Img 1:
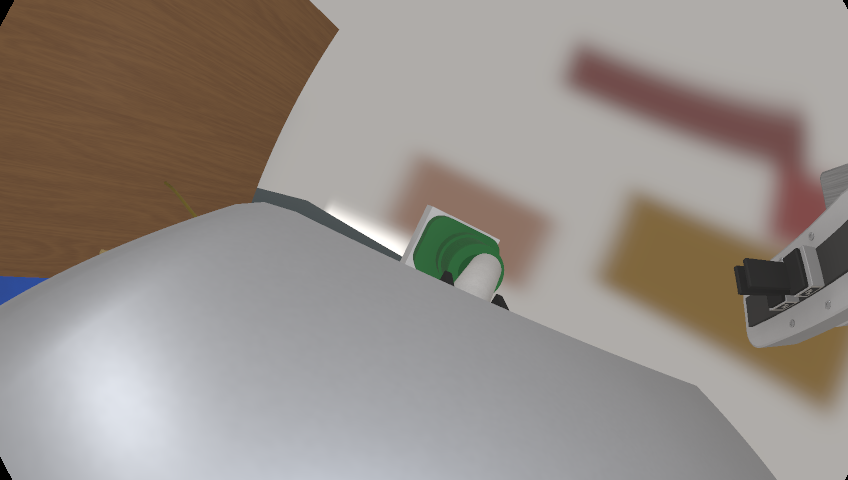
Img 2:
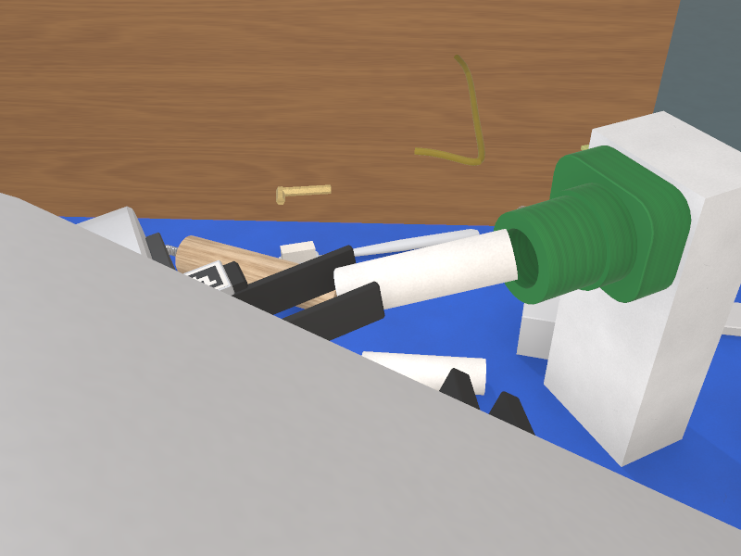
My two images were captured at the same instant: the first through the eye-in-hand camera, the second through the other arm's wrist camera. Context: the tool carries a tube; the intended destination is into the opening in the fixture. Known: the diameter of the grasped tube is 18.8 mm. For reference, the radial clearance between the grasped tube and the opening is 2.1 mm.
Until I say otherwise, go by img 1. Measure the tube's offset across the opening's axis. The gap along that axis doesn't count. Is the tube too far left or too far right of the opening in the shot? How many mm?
Right, 3.7 mm
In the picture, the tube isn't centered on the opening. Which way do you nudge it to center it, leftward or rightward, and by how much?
Leftward, 3.7 mm
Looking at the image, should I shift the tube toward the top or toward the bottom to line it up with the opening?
Shift it toward the bottom of the image.
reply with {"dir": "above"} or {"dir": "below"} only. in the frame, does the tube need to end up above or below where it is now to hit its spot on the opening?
{"dir": "below"}
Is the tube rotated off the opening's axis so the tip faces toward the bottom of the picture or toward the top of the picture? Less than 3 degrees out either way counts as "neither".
neither
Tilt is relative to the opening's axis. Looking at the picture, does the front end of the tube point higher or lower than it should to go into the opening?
higher
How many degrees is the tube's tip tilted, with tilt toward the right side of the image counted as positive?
26°
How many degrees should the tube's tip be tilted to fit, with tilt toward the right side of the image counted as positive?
-26°
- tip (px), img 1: [485, 269]
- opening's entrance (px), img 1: [476, 273]
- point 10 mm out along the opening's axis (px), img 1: [481, 277]
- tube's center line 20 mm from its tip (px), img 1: [479, 280]
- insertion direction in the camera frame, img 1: [-0.11, -0.16, 0.98]
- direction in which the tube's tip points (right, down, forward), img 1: [0.34, -0.19, 0.92]
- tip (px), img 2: [511, 254]
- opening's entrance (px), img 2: [519, 258]
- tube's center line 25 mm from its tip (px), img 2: [443, 269]
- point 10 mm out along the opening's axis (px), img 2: [496, 265]
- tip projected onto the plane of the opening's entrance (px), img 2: [523, 250]
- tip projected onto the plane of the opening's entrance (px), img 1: [482, 267]
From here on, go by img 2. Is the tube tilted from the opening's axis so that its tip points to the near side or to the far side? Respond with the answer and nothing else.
near side
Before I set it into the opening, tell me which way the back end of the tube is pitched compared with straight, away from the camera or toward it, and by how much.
Away from the camera by 26°
